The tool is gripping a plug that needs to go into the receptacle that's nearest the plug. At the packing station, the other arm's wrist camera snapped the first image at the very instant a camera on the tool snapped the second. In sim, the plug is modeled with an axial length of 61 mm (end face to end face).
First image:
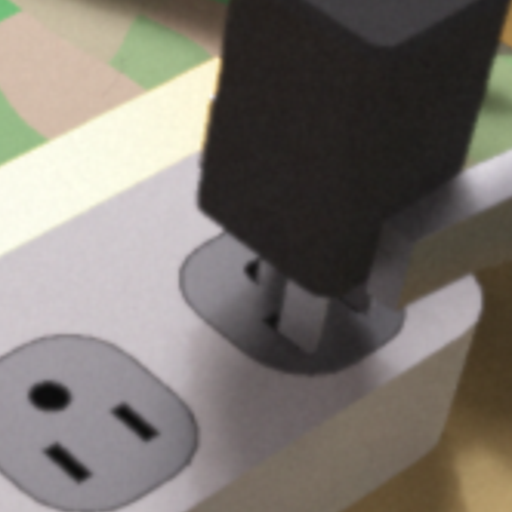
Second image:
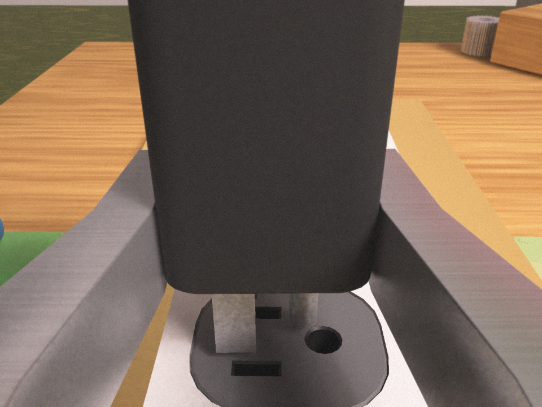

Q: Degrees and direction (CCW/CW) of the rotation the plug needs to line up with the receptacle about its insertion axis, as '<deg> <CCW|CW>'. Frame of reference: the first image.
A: 2 CW

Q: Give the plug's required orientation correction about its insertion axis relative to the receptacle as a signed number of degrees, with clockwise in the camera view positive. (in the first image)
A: 2°

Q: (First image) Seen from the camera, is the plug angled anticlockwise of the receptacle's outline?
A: Yes

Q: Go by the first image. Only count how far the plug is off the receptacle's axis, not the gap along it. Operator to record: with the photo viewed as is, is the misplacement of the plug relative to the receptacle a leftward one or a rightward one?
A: Rightward

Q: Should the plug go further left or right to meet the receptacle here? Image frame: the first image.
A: left

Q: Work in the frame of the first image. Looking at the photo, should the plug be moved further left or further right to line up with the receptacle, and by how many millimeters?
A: Further left, 1.5 mm

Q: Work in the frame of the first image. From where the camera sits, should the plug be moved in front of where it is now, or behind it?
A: behind
